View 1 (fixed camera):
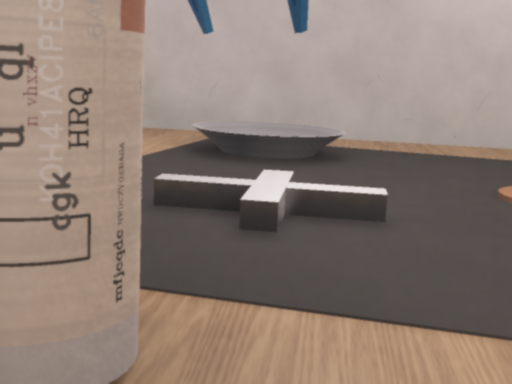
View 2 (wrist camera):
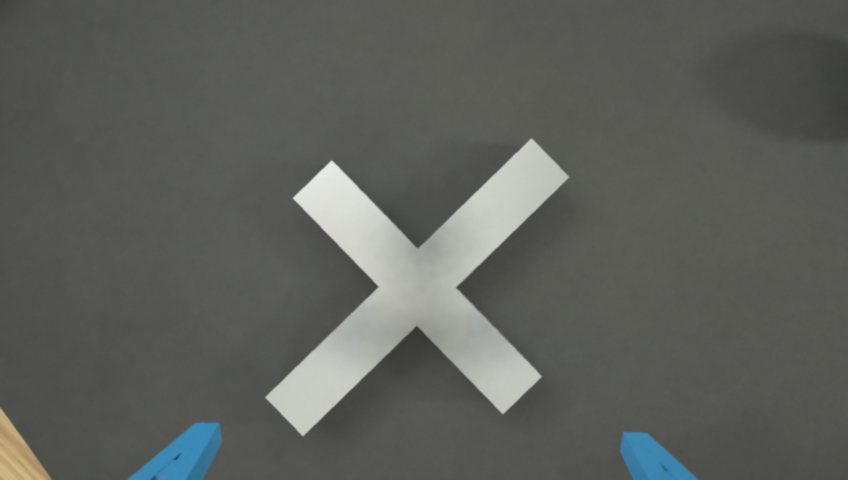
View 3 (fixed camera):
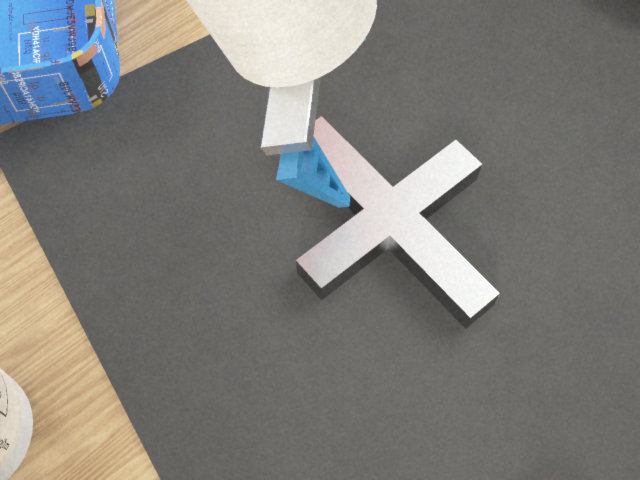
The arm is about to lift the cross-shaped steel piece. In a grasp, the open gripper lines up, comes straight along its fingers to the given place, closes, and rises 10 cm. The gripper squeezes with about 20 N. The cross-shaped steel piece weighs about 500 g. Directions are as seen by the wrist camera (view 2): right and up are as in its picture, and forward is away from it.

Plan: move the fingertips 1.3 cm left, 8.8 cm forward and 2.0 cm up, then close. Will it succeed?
Yes

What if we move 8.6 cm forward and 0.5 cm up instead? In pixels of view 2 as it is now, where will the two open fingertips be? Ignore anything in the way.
(316, 329) and (528, 333)

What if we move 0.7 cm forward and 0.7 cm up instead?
(235, 386) and (607, 394)

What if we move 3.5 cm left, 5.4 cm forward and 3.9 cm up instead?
(175, 232) and (432, 237)
